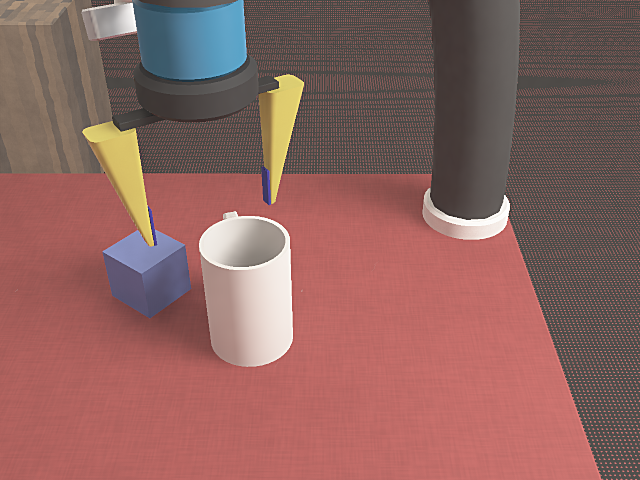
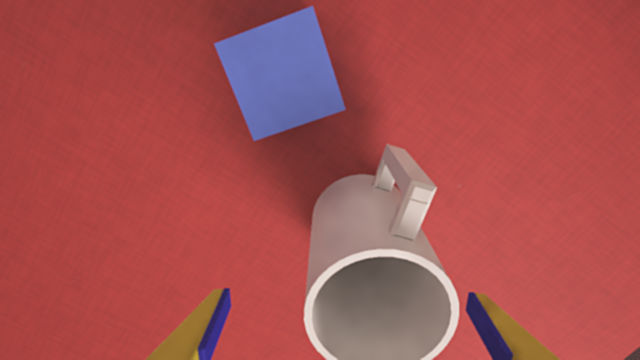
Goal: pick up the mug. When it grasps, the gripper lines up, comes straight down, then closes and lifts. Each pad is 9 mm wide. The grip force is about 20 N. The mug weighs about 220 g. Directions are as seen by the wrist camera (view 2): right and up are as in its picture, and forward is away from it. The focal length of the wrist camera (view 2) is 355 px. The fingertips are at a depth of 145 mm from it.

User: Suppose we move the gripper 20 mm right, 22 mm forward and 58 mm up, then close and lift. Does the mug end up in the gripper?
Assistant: No

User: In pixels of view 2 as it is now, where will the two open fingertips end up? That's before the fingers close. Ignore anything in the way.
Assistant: (284, 159) and (488, 161)
